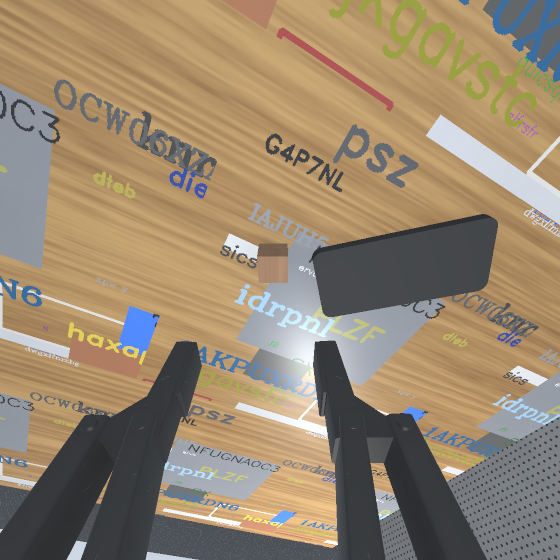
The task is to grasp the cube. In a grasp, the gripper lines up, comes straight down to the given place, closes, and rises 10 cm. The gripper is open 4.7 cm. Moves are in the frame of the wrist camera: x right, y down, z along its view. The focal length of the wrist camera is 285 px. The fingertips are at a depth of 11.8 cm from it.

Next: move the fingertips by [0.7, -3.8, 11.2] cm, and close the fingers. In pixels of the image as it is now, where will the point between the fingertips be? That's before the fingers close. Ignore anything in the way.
[276, 270]

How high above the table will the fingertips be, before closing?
2.7 cm

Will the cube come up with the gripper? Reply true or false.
false
